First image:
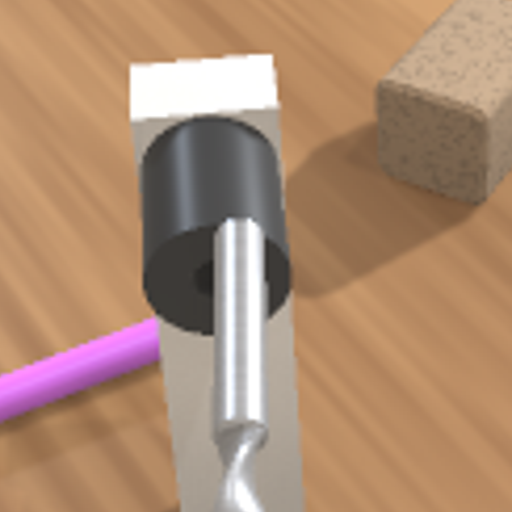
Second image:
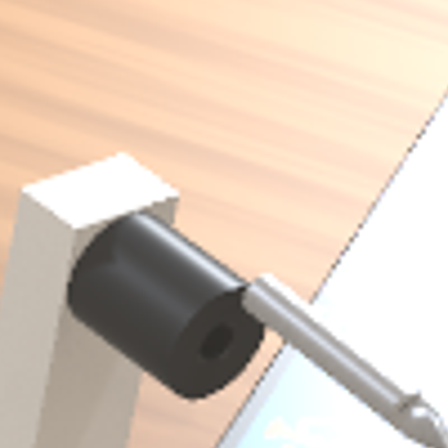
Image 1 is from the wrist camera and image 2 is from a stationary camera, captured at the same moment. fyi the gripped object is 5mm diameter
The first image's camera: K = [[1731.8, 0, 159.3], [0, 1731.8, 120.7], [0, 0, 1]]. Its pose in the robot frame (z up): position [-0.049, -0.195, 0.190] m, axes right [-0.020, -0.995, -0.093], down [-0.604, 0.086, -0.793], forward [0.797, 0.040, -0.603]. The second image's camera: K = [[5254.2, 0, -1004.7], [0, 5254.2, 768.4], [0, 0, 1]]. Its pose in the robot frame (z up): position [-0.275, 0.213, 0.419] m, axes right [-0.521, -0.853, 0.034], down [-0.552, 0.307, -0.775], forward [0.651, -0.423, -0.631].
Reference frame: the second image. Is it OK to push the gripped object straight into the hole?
No. Swing the gripped object's tail end 2 deg up in the image and 2 deg away from the camera, pivoting on its leading end. Move the gripped object 7.6 mm down in the image and 2.9 mm away from the camera. Then push it straight in.
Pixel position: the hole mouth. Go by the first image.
[217, 281]
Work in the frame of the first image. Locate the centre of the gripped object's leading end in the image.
[239, 234]
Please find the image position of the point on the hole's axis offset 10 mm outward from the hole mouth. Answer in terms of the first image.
[222, 349]
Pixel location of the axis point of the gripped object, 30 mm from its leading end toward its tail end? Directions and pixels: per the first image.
[240, 462]
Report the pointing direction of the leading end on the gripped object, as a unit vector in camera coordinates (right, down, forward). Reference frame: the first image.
[0.03, -0.61, 0.79]
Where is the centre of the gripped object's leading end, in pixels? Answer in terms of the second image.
[257, 291]
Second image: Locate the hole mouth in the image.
[218, 343]
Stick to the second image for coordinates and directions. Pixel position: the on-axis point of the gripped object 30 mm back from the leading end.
[423, 423]
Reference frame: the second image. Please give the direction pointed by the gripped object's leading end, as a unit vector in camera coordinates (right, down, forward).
[-0.47, -0.57, 0.67]
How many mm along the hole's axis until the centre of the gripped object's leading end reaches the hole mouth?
1.7 mm
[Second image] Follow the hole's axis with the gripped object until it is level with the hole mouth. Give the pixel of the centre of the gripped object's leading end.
[247, 284]
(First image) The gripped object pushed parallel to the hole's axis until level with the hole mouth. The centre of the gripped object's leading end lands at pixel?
[238, 223]
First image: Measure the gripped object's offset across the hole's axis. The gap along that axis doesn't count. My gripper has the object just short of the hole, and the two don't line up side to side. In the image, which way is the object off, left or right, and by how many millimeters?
Right, 2.6 mm
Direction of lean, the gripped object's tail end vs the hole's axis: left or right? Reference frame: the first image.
Left
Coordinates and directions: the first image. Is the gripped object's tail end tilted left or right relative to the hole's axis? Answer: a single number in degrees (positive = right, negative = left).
-3
